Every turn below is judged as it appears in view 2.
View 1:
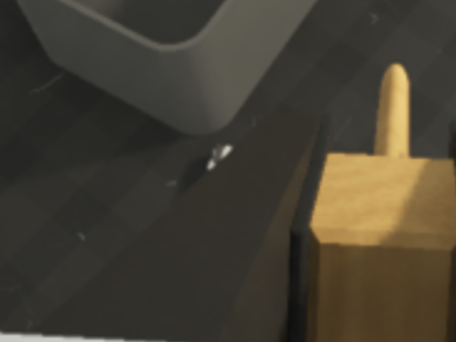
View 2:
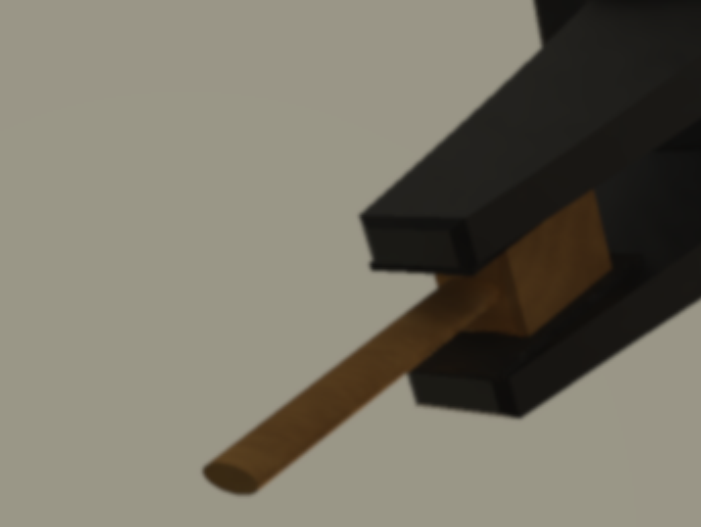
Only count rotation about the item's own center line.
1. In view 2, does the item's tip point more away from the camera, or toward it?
toward
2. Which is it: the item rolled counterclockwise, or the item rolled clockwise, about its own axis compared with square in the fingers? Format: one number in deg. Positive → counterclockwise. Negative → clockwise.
0
